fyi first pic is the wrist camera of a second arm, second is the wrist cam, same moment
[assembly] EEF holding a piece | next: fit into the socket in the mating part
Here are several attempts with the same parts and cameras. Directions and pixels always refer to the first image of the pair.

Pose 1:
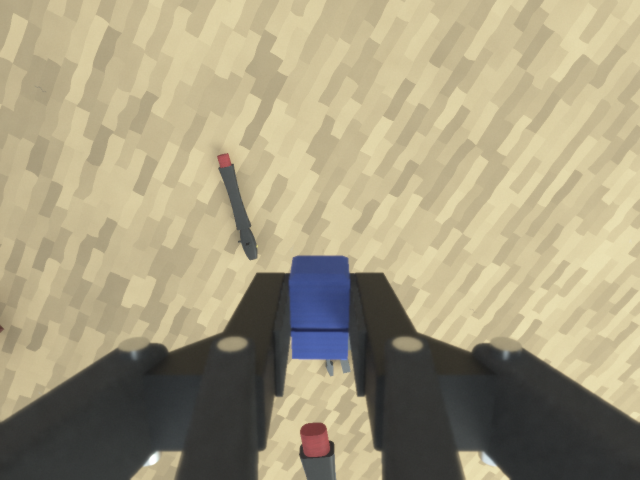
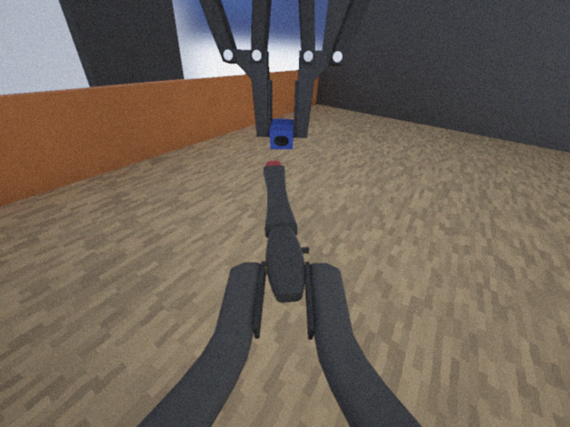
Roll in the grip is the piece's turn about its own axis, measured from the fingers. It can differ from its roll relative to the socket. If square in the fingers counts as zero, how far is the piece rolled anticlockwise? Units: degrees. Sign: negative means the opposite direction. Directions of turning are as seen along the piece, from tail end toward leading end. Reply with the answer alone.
0
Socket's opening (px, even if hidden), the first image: (320, 345)
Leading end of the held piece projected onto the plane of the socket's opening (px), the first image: (311, 345)
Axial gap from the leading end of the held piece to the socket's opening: 30 mm

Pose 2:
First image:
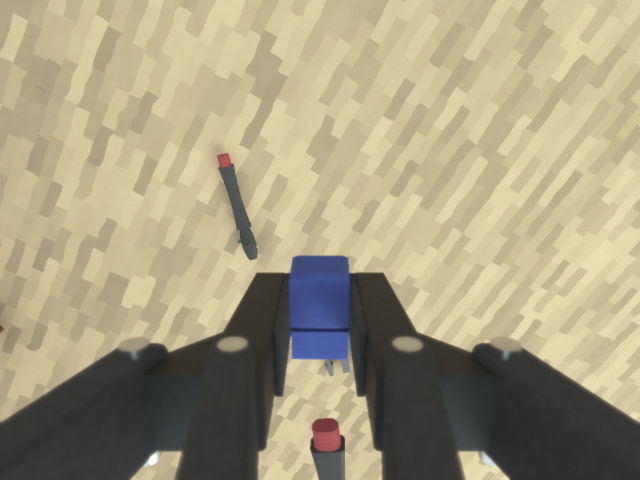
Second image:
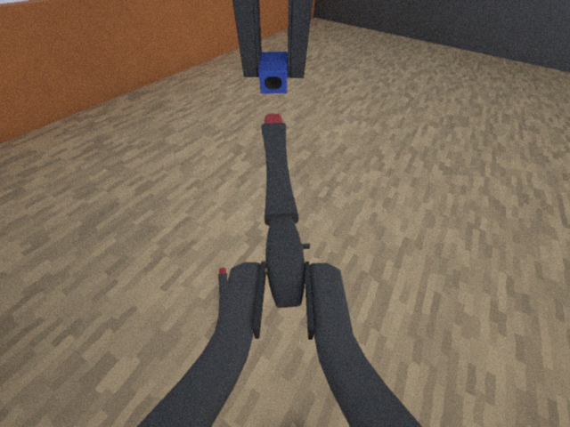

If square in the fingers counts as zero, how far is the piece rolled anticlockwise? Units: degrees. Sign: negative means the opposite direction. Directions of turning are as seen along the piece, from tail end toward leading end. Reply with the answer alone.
0
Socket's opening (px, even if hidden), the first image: (320, 345)
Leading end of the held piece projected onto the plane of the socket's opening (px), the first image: (325, 343)
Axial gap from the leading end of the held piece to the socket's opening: 29 mm

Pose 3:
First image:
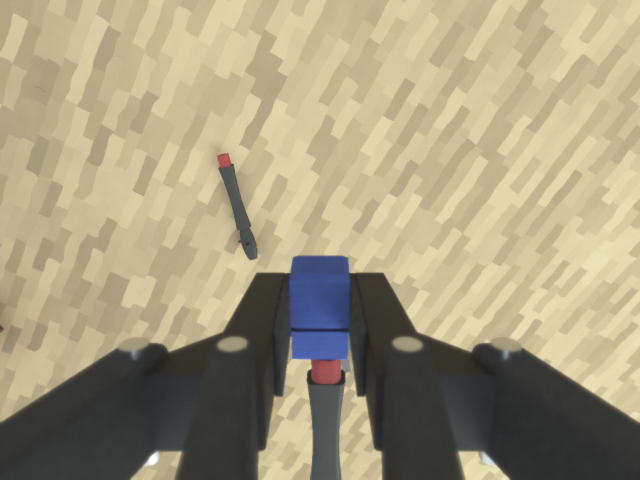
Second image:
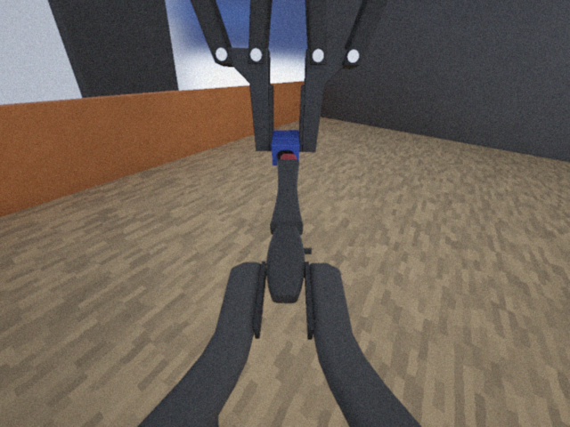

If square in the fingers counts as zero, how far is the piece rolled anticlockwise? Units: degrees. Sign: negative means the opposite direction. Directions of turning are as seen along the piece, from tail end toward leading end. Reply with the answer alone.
0
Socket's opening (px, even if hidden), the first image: (320, 345)
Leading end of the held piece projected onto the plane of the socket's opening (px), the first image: (326, 345)
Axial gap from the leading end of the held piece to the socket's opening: 3 mm
